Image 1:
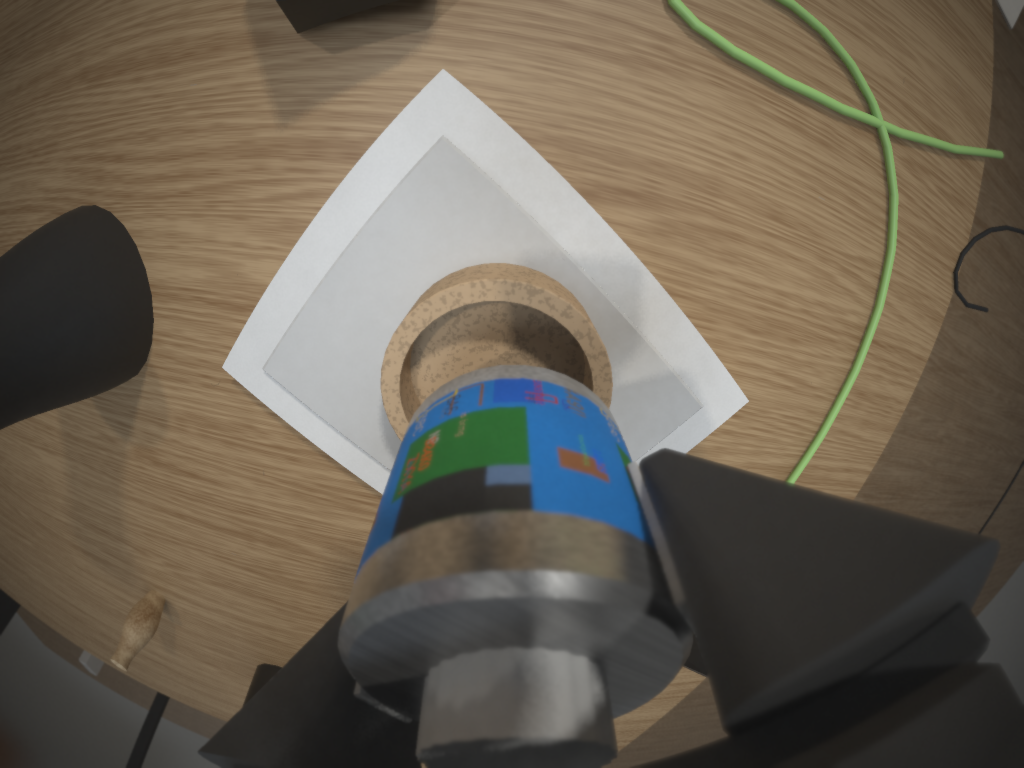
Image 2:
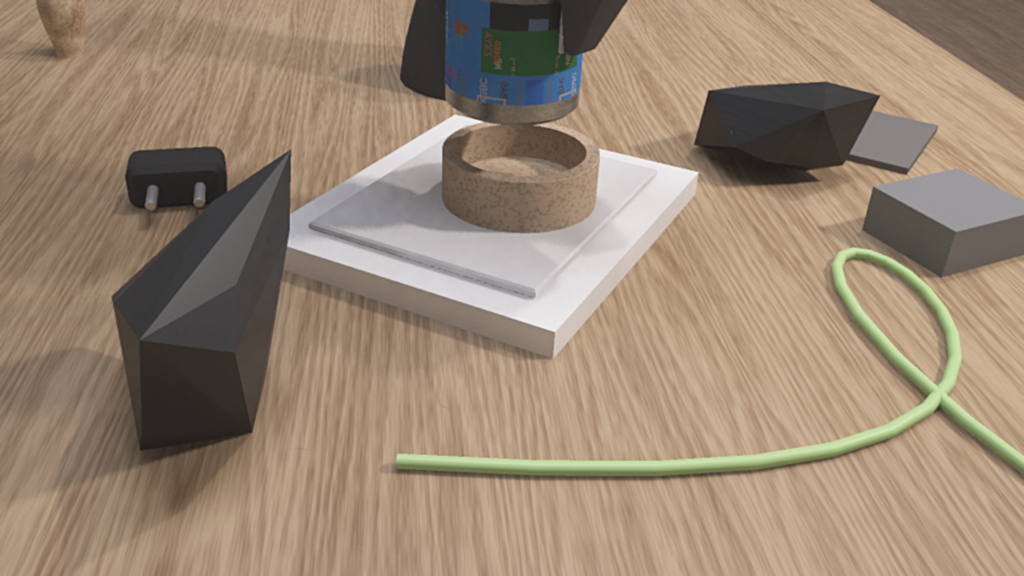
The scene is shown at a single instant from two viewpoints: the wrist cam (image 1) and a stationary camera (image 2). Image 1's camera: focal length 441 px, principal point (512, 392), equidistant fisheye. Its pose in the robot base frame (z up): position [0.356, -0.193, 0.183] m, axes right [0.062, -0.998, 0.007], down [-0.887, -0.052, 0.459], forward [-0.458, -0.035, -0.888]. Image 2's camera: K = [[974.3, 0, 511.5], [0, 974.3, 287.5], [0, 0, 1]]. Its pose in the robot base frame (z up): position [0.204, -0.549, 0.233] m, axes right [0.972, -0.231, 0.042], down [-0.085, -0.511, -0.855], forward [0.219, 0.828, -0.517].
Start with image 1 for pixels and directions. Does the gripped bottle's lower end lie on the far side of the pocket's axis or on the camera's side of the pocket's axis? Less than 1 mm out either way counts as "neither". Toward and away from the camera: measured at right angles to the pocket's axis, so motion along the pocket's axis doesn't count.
Far side
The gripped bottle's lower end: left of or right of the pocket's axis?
Right
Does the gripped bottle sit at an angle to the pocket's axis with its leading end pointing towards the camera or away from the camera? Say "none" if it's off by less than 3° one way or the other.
none
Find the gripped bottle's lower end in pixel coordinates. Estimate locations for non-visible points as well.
(512, 462)
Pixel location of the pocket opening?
(495, 396)
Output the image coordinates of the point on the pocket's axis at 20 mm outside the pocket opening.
(493, 436)
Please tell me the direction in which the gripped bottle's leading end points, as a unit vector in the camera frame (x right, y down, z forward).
[-0.01, -0.46, 0.89]
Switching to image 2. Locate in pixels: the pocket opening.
(521, 148)
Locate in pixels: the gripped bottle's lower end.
(512, 102)
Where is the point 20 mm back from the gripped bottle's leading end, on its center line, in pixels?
(514, 52)
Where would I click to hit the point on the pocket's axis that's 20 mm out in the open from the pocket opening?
(523, 101)
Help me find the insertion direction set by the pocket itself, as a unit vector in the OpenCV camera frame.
[-0.04, 0.86, 0.52]
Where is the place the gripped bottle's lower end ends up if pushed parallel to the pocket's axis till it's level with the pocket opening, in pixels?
(509, 154)
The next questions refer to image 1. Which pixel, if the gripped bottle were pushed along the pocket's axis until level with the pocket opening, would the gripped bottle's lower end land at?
(512, 415)
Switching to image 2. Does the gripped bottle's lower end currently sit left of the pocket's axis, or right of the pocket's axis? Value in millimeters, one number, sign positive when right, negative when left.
-4.5
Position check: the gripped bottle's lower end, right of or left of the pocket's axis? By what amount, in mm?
4.5 mm left
